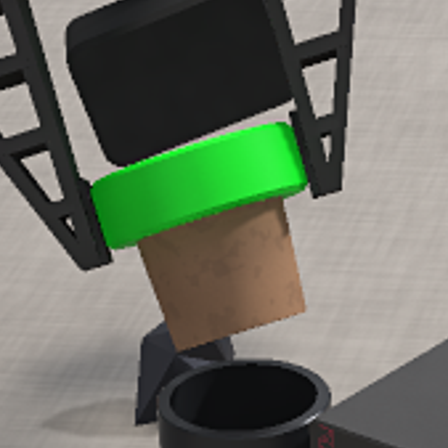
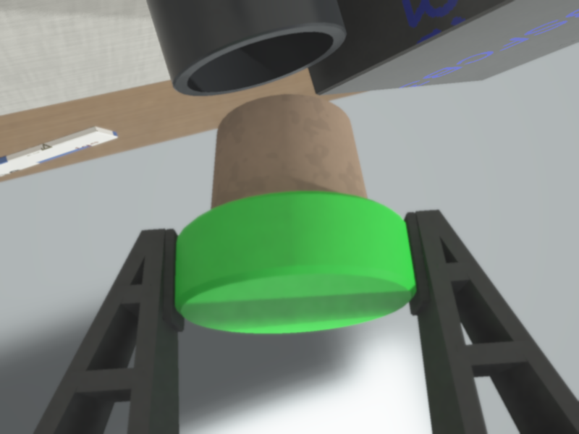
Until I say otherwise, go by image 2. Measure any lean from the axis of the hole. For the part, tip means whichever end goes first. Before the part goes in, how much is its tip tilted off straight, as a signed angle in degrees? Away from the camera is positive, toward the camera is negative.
+26°

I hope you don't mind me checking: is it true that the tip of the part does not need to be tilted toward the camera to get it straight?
No

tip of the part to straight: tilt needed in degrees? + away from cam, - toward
-26°

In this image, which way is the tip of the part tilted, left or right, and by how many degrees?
Right, 11 degrees
